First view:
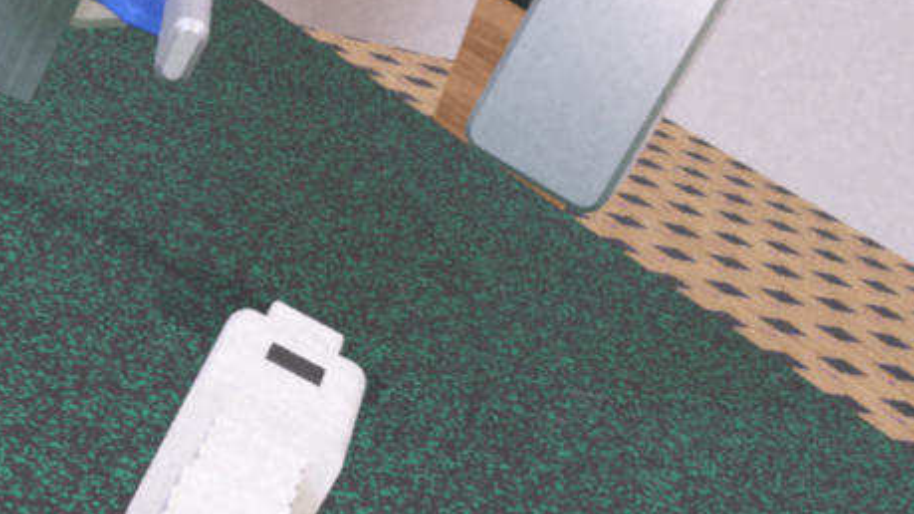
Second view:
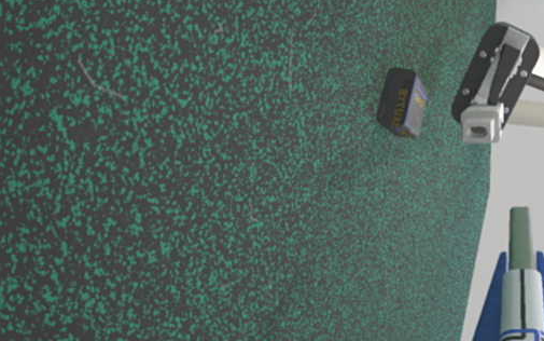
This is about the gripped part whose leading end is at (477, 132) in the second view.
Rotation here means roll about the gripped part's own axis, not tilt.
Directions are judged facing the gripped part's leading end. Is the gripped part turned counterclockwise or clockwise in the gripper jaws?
Counterclockwise
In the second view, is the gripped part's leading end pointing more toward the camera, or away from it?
Toward
